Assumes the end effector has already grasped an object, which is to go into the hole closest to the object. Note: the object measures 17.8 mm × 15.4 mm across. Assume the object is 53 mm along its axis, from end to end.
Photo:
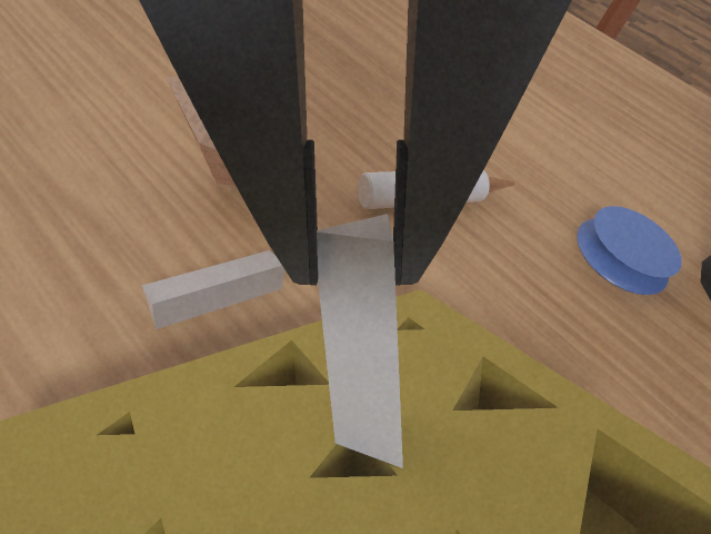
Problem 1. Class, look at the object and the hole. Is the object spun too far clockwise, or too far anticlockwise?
clockwise
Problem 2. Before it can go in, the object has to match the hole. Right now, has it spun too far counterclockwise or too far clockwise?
clockwise
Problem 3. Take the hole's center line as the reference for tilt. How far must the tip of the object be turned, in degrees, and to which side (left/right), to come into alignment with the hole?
2 degrees, left
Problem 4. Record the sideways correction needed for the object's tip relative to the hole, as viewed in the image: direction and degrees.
Left, 2°
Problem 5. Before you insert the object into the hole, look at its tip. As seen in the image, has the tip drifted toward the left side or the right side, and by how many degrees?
The right side, 2 degrees
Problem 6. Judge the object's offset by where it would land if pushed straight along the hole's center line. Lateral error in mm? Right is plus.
5.9 mm
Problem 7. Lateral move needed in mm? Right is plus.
-5.9 mm
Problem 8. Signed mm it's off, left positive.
-5.9 mm
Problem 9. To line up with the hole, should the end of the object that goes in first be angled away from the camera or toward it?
away
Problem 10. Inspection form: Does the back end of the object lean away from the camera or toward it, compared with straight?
The back end leans 2° away from the camera.
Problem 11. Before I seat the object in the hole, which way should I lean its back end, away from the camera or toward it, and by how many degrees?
Toward the camera, by 2 degrees.
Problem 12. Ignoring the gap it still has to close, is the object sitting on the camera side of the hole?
No
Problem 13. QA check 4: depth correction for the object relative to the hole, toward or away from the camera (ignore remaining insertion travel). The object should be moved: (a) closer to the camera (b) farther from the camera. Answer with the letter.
a
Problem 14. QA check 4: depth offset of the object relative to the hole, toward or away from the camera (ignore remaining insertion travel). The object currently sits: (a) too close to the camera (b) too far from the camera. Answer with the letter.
b
